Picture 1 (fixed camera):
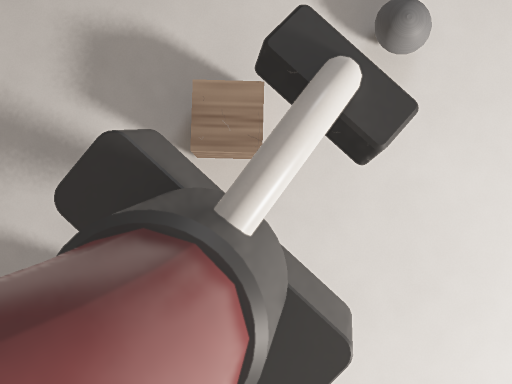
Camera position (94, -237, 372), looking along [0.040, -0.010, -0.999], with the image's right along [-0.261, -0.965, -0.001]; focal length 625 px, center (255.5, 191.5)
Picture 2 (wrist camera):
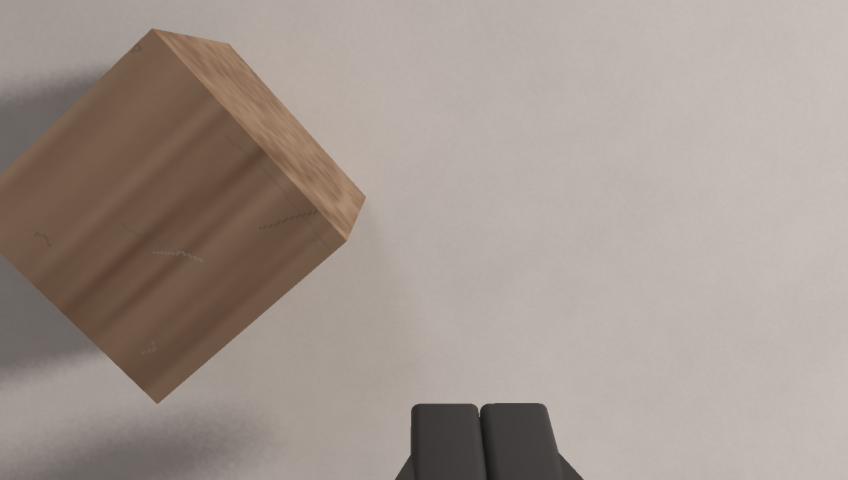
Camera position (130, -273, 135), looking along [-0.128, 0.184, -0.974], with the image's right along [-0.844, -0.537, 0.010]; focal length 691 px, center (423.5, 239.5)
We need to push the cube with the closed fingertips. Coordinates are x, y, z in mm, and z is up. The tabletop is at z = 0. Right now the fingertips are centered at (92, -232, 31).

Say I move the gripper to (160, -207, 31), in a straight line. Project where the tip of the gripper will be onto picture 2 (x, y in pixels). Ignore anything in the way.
(33, 340)

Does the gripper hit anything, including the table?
Yes.
